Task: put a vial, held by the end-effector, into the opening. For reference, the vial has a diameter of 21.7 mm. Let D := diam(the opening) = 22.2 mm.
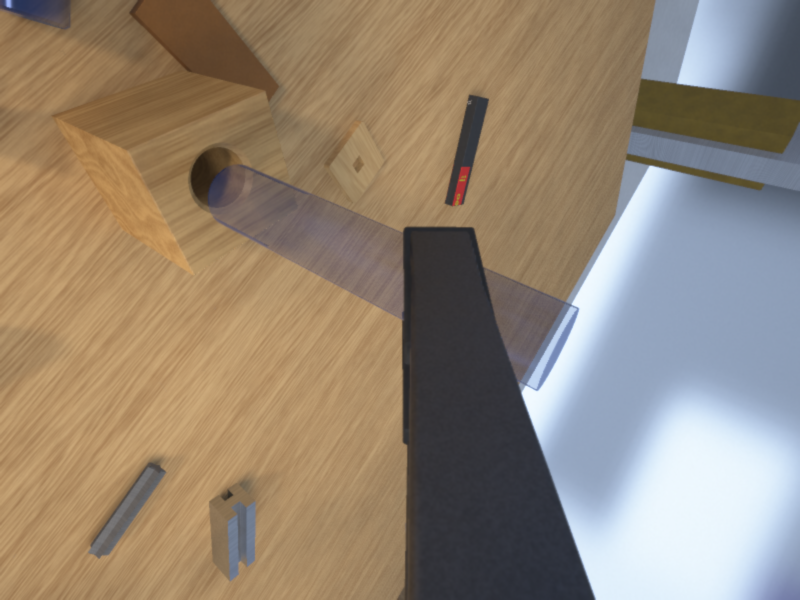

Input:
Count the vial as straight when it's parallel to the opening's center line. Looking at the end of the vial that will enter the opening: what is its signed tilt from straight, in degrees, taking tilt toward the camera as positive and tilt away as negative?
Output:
4.0°
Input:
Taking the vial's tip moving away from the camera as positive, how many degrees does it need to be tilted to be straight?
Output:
4.0°
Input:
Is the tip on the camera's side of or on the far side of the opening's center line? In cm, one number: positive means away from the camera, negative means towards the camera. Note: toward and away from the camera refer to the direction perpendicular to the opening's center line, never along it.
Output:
-0.4
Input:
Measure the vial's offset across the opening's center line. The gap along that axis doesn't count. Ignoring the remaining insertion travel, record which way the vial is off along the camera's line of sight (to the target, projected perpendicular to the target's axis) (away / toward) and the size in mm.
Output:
Toward, 4 mm
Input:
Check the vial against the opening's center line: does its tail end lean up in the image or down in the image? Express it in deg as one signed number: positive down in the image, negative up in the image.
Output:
1.0
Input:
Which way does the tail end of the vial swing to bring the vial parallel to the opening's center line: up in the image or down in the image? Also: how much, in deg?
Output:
1.0 deg up
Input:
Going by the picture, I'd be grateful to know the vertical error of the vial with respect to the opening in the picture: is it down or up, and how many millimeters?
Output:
Down, 3 mm
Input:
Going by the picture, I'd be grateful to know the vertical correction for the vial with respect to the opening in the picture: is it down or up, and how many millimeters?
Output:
Up, 3 mm
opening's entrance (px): (222, 179)
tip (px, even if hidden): (234, 195)
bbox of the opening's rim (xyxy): [193, 148, 248, 209]
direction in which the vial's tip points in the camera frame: [-0.81, -0.41, 0.42]
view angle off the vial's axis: 41.3 deg
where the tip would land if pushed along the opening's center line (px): (209, 183)
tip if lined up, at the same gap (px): (247, 190)
